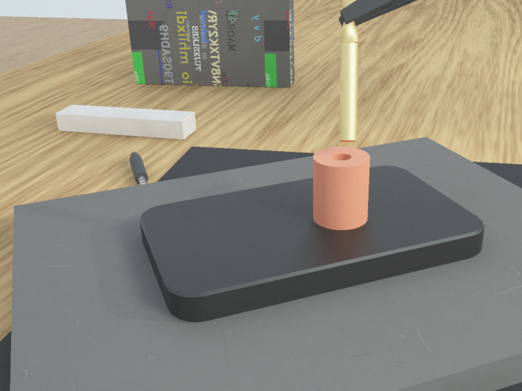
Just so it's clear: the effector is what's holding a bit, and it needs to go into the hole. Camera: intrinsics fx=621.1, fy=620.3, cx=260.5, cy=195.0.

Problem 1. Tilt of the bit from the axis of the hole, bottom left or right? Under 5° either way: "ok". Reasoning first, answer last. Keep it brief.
Bottom at (348, 142)
30 mm back along its center line: (349, 55)
If it were straight, that would be at (350, 56)
The difference has a component of 1.0 px left
At about 2.99 px/mm, that's 1.0 / 2.99 = 0.3 mm
Its back end leans asin(0.3 / 30) = 1° that way, so its bottom points right
Answer: ok

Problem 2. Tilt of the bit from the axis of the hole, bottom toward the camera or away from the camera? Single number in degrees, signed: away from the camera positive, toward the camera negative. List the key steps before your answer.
If it were straight, the bit would be seen about 70° from end-on
It's seen about 91° from end-on
Its back end leans 91 - 70 = 21° away from the camera, so its bottom points toward the camera
Answer: -21
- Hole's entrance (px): (341, 156)
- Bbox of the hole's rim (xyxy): [331, 153, 350, 160]
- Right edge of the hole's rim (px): (350, 156)
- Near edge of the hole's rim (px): (341, 160)
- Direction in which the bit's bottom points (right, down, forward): [0.00, 1.00, 0.06]
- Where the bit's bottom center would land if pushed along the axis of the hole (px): (347, 157)
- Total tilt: 21°
